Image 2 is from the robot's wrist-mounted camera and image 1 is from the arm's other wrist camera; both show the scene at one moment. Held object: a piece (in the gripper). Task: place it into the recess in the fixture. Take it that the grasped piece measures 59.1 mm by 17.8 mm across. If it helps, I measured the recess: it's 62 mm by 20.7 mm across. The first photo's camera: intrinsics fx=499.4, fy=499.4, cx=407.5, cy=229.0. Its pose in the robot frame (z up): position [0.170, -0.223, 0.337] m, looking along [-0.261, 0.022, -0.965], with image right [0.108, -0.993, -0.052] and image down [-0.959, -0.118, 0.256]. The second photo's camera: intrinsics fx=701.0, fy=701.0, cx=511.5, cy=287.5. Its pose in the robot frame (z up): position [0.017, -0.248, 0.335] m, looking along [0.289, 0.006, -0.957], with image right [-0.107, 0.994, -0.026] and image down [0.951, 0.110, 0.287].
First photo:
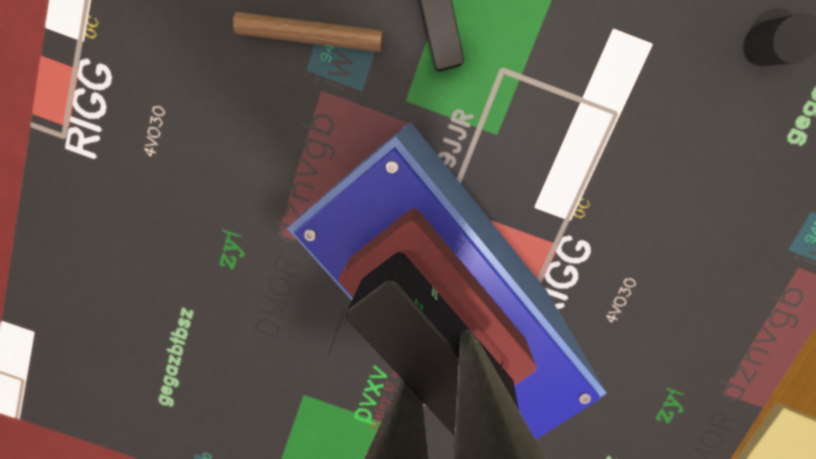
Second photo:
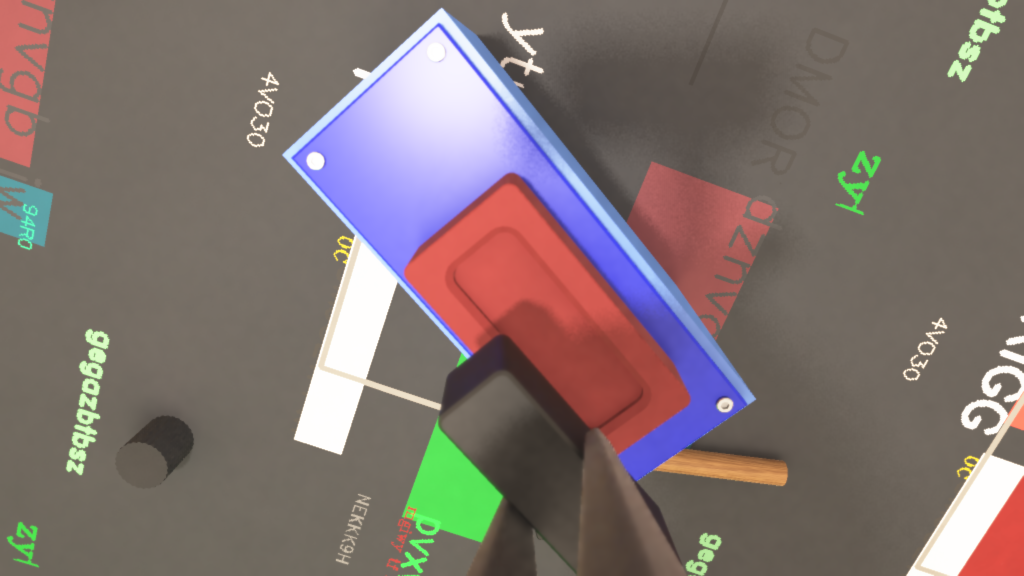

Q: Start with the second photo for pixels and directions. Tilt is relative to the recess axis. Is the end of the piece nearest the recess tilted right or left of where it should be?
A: left
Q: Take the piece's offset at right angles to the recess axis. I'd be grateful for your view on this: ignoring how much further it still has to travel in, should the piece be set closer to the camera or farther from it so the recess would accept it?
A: closer
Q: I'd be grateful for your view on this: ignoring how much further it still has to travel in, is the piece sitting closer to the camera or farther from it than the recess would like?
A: farther
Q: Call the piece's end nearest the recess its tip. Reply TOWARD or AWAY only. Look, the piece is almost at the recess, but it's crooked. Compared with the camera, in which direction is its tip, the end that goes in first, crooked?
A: AWAY
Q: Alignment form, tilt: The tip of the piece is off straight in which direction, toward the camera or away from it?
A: The tip is off straight by 2° away from the camera.
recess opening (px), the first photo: [439, 324]
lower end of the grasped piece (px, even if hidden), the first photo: [438, 332]
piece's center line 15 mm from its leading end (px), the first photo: [436, 358]
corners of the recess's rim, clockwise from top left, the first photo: [368, 282], [409, 250], [507, 365], [467, 393]
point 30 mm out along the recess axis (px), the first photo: [439, 364]
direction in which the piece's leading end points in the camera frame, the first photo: [0.09, -0.30, 0.95]
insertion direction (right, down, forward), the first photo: [0.05, -0.26, 0.97]
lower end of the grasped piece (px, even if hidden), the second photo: [556, 446]
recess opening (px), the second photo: [550, 338]
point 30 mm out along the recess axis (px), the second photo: [553, 384]
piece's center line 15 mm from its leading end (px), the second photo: [561, 480]
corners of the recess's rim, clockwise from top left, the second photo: [446, 276], [506, 227], [649, 397], [590, 439]
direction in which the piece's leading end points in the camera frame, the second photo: [-0.02, -0.25, 0.97]
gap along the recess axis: 34.2 mm
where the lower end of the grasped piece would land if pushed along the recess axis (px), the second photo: [551, 384]
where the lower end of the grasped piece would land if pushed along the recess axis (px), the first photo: [438, 292]
